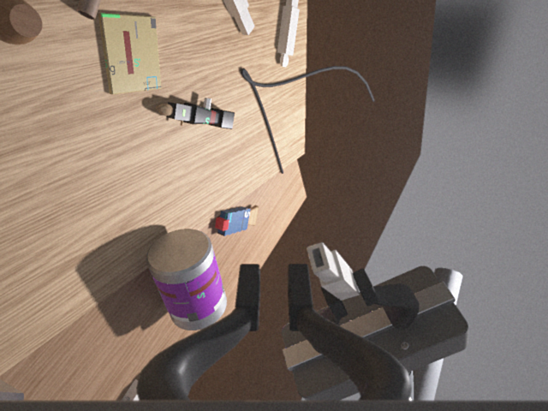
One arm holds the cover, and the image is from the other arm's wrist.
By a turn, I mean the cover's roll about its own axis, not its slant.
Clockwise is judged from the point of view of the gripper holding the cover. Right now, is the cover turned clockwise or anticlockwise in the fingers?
Anticlockwise
